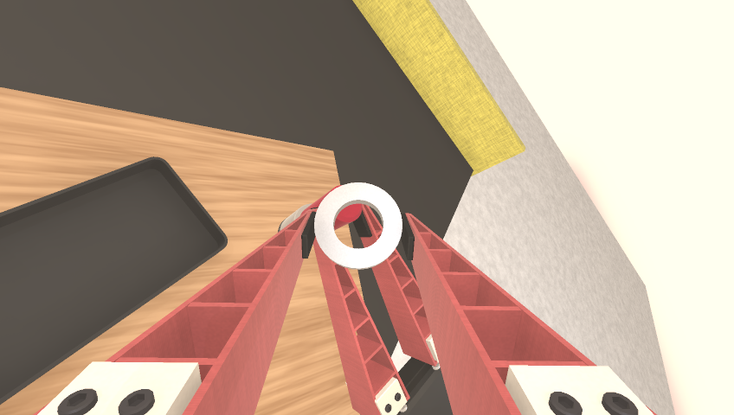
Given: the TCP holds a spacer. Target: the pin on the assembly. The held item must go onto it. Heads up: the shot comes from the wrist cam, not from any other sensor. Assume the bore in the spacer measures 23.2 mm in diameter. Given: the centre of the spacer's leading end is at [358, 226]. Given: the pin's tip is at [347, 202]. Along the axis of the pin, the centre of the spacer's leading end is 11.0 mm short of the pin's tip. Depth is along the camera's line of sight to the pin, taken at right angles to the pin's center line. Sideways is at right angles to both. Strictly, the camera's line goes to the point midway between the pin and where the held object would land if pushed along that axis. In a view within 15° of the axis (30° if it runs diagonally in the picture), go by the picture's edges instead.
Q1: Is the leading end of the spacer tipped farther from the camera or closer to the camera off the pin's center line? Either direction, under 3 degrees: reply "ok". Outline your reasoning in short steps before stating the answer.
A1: Leading end at [358, 226]
10 mm back along its center line: [358, 221]
If it were straight, that would be at [369, 221]
The difference has a component of 8.0 px closer to the camera
At about 1.83 px/mm, that's 8.0 / 1.83 = 4.4 mm
Its tail end leans asin(4.4 / 10) = 26° that way, so its leading end points farther from the camera
So: Farther
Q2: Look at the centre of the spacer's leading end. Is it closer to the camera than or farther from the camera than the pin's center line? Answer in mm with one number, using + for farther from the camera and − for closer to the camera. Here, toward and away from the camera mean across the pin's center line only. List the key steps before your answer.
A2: Leading end at [358, 226], pin at [347, 202]
Gap along the axis ≈ 11.0 mm
Pushed straight on, it lands at [347, 231]
Its miss has a component of 13.6 px closer to the camera
Scale that way ≈ 1.65 px/mm
Offset = 13.6 / 1.65 = 8.2 mm
So: -8.2
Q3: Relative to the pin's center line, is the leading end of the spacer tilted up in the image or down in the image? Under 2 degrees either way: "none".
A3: Down
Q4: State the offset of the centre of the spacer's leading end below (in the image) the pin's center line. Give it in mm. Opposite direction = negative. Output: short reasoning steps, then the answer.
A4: Leading end at [358, 226], pin at [347, 202]
Gap along the axis ≈ 11.0 mm
Pushed straight on, it lands at [347, 231]
Its miss has a component of 26.0 px down in the image
Scale that way ≈ 1.94 px/mm
Offset = 26.0 / 1.94 = 13.4 mm
So: 13.4
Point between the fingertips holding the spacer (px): [358, 222]
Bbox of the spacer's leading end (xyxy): [316, 187, 400, 269]
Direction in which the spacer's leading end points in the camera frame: [-0.03, 0.28, 0.96]
